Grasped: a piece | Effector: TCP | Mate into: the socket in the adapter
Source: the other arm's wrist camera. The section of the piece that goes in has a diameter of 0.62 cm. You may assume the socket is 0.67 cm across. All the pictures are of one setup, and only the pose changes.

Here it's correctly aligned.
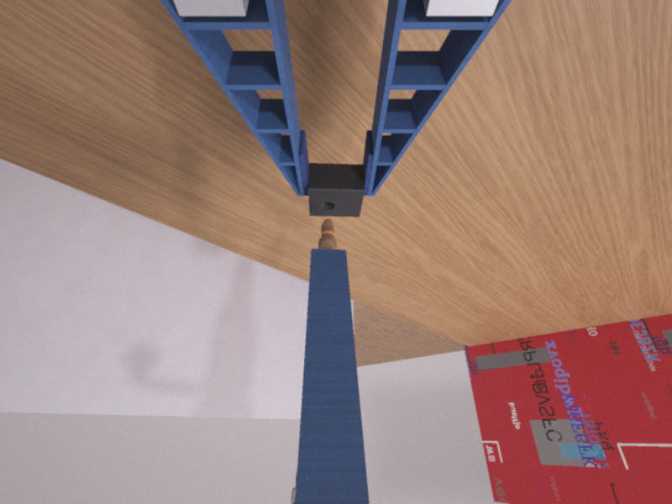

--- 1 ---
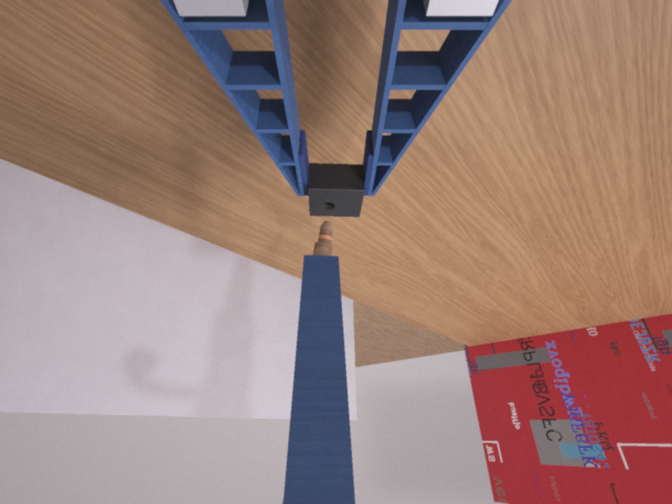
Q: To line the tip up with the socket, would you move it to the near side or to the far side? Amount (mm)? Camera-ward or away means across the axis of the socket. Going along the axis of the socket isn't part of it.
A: Far side, 3.3 mm
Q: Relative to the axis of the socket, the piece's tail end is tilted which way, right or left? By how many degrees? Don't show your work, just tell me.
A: Left, 9°
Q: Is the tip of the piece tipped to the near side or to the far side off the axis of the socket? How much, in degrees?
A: Near side, 15°
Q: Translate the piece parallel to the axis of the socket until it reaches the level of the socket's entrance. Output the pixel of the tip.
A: (328,202)

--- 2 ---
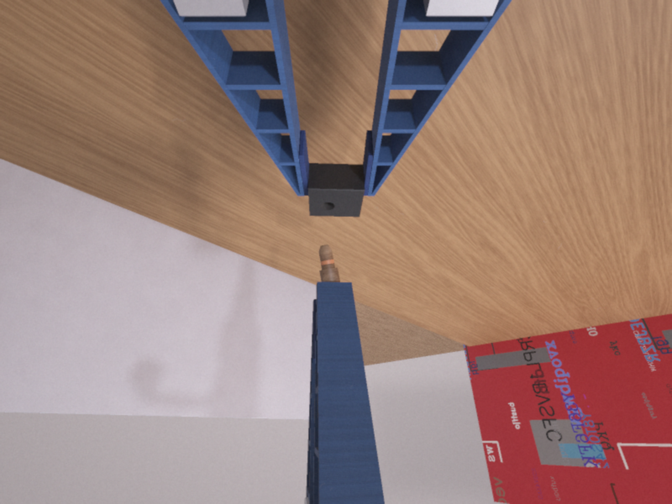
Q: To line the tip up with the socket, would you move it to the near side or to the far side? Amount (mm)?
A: Far side, 1.6 mm
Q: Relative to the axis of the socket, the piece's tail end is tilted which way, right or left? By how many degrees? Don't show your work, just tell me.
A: Right, 11°
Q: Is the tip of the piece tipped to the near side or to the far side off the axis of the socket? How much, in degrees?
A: Near side, 23°
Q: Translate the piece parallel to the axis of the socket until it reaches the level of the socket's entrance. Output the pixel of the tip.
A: (325,204)

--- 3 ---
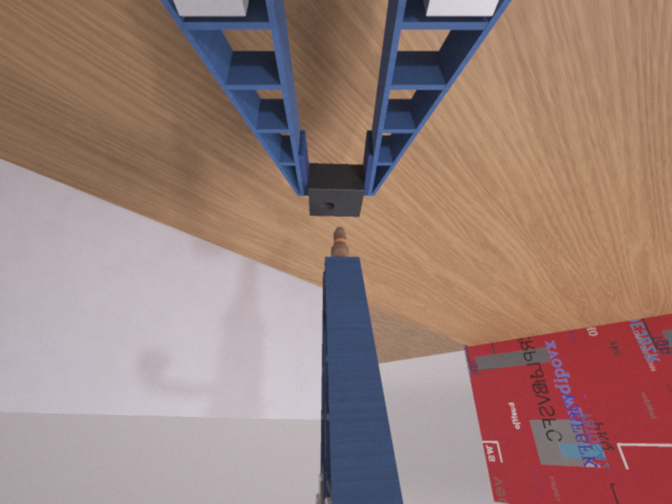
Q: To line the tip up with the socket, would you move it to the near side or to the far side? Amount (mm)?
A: Near side, 3.6 mm
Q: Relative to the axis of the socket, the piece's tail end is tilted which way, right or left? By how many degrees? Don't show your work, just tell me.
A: 0°
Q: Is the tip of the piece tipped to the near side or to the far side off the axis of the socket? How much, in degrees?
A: Far side, 1°
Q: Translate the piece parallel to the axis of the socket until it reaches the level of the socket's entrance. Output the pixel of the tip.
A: (339,210)

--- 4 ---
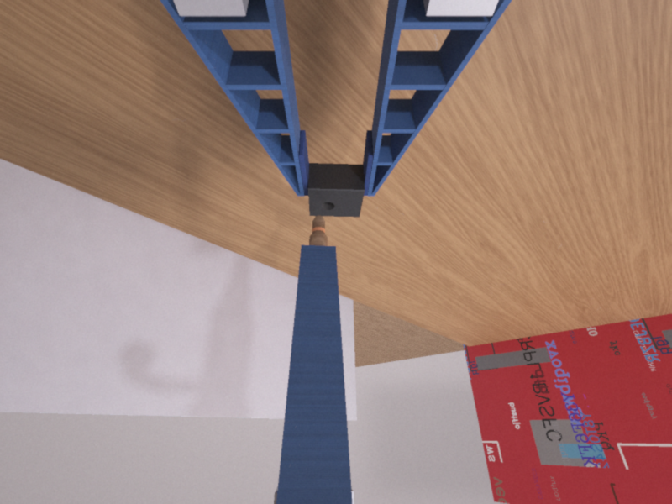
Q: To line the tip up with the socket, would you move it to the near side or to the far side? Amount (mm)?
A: Far side, 0.1 mm
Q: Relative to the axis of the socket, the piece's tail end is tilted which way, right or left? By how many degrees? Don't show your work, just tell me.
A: 0°
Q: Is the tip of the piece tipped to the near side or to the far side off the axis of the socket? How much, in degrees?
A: Near side, 2°
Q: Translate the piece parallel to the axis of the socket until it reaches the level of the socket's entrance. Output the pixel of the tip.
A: (319,205)

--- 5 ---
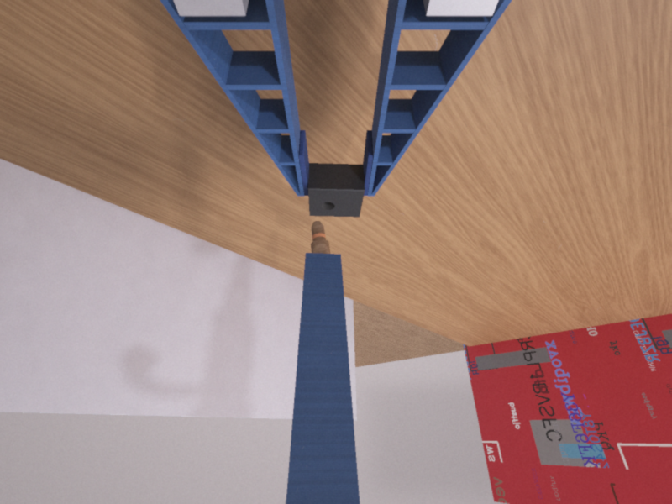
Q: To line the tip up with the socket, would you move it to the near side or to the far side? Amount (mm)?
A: Far side, 2.3 mm
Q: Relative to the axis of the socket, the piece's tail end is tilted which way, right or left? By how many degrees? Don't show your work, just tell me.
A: Right, 8°
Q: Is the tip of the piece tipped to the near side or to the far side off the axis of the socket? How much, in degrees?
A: Near side, 4°
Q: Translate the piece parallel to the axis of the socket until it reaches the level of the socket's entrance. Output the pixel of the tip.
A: (317,203)

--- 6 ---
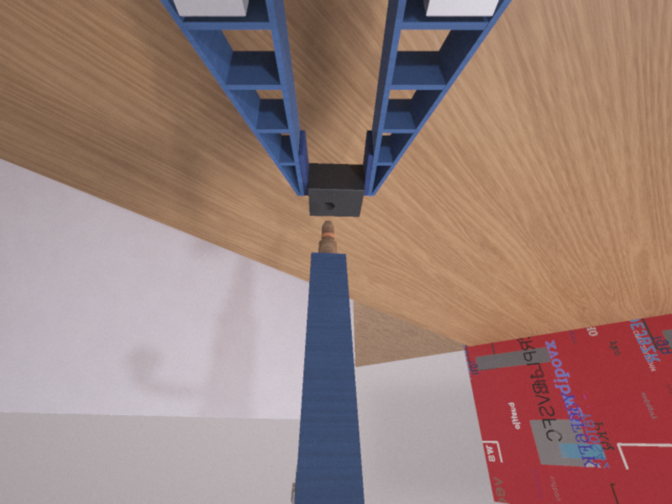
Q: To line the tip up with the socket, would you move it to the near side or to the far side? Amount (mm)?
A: Far side, 0.1 mm
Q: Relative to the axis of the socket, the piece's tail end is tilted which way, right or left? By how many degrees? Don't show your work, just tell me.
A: 0°
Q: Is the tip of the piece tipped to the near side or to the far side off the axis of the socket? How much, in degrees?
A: Near side, 3°
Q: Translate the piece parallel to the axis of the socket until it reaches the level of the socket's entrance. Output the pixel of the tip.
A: (328,206)

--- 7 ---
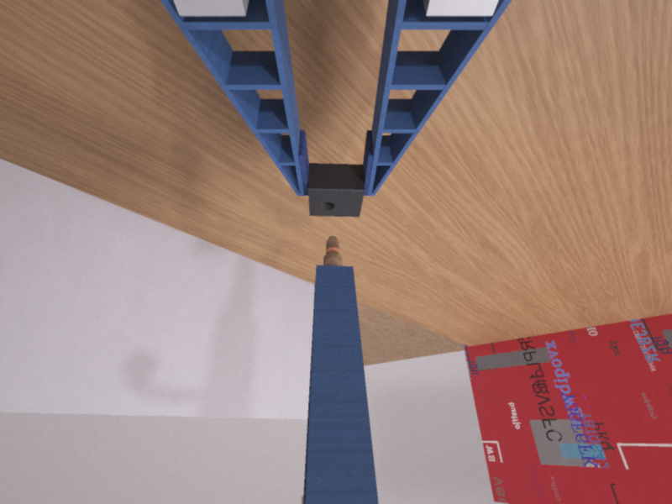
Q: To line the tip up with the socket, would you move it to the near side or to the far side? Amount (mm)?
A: Near side, 0.2 mm
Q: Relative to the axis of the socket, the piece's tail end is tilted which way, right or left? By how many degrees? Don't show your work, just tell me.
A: 0°
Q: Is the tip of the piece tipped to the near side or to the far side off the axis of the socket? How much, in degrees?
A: Far side, 5°
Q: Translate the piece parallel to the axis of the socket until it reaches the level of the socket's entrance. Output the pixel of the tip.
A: (332,206)
